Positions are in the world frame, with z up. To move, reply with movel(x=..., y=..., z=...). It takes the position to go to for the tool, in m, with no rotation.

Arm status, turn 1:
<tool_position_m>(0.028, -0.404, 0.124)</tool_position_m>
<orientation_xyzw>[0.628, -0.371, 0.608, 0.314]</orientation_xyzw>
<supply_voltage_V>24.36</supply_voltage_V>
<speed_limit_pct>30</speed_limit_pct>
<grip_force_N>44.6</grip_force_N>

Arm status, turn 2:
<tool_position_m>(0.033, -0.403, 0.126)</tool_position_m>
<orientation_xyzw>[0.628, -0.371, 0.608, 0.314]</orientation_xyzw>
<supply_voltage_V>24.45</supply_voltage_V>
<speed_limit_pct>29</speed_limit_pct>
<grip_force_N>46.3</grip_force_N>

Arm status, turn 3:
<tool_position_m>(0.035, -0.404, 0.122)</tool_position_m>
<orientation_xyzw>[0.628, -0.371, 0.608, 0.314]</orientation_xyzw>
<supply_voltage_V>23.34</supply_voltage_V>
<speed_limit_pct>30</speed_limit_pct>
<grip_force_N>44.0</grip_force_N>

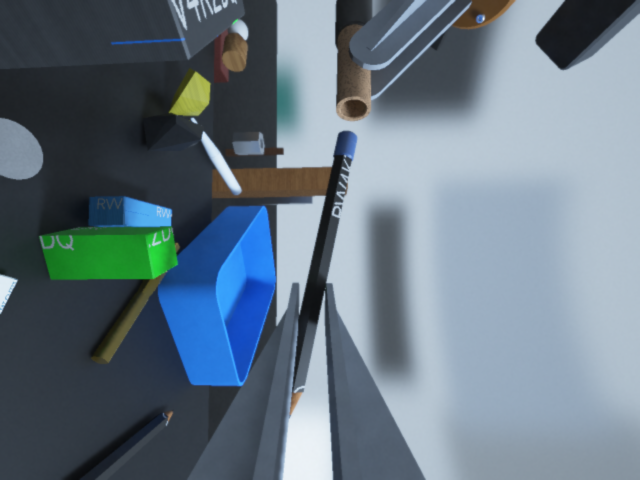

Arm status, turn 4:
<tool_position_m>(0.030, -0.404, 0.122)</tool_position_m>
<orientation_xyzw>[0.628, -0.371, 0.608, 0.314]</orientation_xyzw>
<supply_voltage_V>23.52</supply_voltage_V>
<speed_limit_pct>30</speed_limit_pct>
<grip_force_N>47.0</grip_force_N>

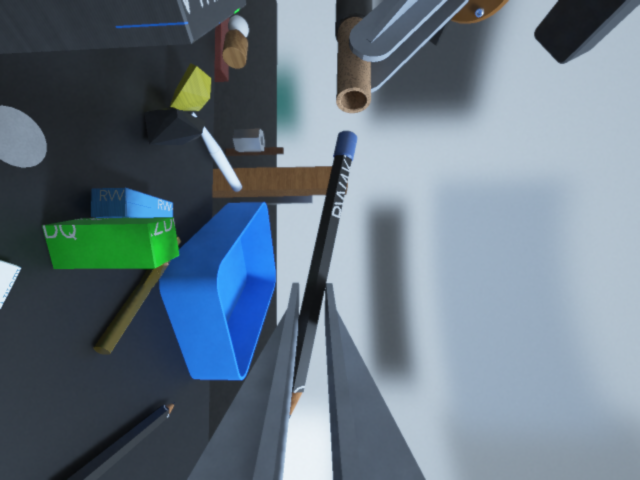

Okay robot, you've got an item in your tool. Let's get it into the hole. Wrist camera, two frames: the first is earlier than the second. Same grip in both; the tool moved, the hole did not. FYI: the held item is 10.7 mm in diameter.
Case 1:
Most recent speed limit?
30%
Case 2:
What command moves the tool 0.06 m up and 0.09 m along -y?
movel(x=0.030, y=-0.494, z=0.182)
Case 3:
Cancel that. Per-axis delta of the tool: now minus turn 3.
(-0.005, 0.000, 0.000)
